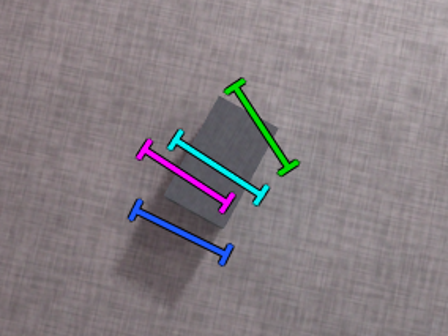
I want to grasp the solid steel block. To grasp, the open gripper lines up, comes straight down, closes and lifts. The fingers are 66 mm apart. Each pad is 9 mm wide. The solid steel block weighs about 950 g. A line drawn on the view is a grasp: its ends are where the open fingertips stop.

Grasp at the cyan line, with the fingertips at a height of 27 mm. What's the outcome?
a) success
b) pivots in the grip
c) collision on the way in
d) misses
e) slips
a
